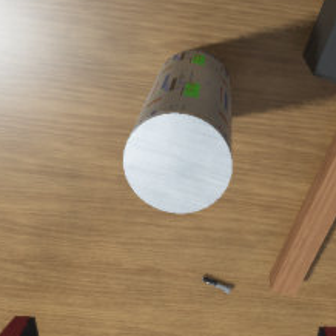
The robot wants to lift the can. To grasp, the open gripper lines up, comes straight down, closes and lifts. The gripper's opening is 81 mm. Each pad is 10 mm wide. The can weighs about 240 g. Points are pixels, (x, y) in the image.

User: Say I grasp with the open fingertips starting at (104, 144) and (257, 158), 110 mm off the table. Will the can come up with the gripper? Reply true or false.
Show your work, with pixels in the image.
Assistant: Way in: clear.
The fingers overlap it by 24 mm from their tips.
Width at the pads: 52 mm
Once gripped, the pads press on it head-on.
Weight: about 240 g
Center of mass: (187, 119), 3 mm horizontally from the middle of where it's gripped
The pads can hold that.
Answer: true
